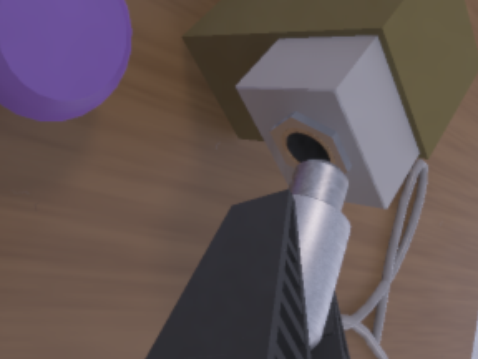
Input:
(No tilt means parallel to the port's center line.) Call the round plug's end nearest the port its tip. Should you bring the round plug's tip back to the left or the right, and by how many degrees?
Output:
The right, 14°

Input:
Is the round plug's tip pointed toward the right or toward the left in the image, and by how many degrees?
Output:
Toward the left, 14°

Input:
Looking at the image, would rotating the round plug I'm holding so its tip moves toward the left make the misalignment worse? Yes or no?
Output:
Yes

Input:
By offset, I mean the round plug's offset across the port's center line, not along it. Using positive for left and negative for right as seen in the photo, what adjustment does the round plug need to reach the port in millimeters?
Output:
+6 mm

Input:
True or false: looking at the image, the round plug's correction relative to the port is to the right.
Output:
False

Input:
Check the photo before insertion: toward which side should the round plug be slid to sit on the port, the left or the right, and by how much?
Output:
The left, 6 mm

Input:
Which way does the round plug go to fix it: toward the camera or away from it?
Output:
Away from the camera, 16 mm.
